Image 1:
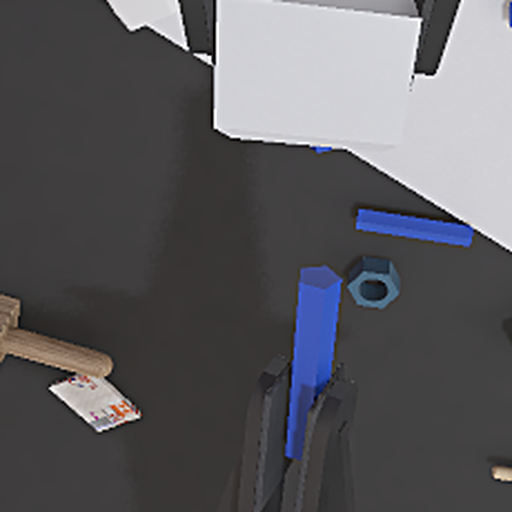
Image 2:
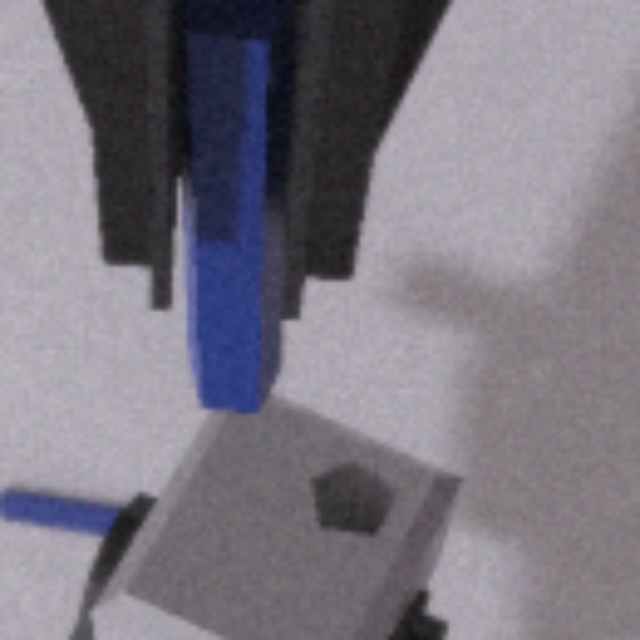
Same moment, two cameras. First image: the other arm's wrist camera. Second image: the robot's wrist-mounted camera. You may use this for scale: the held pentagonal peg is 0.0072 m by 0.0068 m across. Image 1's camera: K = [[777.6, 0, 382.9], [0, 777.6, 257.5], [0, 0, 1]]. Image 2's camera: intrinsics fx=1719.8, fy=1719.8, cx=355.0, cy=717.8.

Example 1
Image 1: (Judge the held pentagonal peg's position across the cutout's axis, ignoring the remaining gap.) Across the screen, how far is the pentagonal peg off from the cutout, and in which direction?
8.5 mm to the right
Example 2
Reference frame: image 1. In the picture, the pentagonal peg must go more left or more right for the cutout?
More left
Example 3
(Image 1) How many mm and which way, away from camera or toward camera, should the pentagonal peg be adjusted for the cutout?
9.1 mm away from the camera.
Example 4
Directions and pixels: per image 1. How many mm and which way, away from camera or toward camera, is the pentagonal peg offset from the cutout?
9.1 mm toward the camera.
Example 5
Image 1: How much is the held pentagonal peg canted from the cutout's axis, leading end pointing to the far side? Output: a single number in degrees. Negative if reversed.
+1
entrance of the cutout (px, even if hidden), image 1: (281, 93)
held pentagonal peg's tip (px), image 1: (318, 277)
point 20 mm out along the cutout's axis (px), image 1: (273, 206)
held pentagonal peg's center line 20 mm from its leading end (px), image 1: (309, 370)
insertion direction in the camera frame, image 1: [0.14, -0.84, -0.53]
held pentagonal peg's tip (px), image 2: (233, 377)
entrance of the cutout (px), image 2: (352, 498)
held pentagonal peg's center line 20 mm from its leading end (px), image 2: (233, 212)
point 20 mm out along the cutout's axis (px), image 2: (373, 381)
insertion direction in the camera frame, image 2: [-0.09, 0.36, 0.93]
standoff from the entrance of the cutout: 27.4 mm
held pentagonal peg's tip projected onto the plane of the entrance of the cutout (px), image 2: (227, 540)
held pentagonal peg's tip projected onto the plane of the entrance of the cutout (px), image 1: (336, 122)
